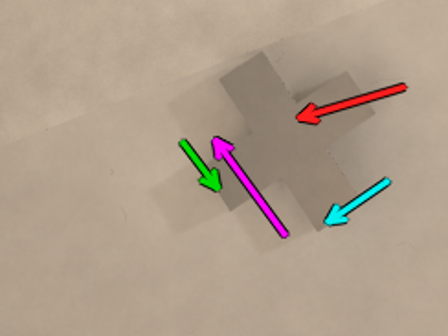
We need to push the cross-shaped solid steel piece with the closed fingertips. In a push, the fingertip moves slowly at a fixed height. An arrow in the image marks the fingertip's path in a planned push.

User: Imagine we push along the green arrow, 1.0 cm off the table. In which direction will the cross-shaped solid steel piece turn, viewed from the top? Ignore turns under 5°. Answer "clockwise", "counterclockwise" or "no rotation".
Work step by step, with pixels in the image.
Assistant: The push goes from (183, 142) to (217, 187).
In the image, it goes mostly down.
The center of mass is at (289, 139).
The push's line passes left of the center of mass.
Pushing down, left of the center of mass, turns it counterclockwise.
Answer: counterclockwise
